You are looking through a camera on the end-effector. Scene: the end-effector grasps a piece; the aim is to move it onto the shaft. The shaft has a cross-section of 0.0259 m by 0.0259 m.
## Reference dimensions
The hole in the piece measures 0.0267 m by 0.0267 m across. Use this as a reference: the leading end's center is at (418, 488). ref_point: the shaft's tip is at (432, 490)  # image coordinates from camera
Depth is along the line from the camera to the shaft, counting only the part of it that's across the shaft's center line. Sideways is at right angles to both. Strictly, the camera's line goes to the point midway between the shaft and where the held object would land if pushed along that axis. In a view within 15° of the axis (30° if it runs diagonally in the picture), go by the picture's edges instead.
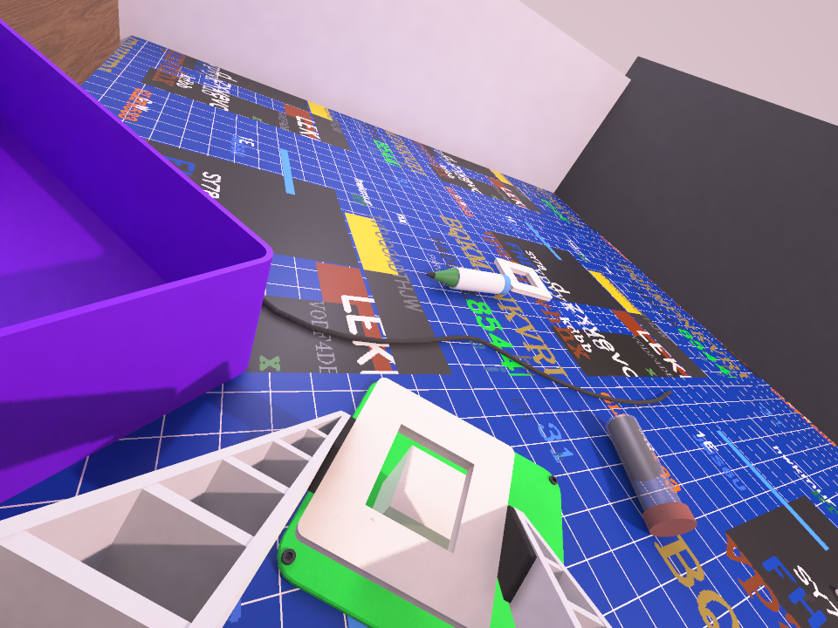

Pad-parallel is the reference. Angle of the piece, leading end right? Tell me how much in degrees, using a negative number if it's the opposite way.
1
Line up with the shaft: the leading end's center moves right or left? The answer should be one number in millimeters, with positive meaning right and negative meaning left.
4
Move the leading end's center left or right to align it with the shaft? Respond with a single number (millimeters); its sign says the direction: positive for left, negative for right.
-4
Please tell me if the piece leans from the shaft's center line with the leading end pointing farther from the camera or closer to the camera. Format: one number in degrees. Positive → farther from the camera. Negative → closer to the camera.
6
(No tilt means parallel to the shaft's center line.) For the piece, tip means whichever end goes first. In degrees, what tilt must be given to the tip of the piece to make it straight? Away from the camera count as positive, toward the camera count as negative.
-6°
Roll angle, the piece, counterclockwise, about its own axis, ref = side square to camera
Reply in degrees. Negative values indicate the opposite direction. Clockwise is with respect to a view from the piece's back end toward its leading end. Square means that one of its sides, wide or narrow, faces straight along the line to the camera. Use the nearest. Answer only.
25
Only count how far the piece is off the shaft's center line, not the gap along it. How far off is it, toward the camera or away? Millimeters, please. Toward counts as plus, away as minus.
+18 mm
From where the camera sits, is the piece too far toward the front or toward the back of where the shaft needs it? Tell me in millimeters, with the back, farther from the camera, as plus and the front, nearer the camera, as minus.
-18 mm
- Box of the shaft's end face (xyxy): [389, 445, 469, 543]
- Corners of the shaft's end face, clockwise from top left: (412, 445), (469, 477), (456, 543), (389, 506)
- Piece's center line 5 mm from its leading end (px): (424, 482)
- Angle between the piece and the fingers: 50 deg
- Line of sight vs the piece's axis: 29 deg
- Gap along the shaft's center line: 20 mm
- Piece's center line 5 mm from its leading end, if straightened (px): (425, 481)
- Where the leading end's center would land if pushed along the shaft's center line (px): (393, 515)
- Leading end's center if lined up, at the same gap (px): (458, 464)
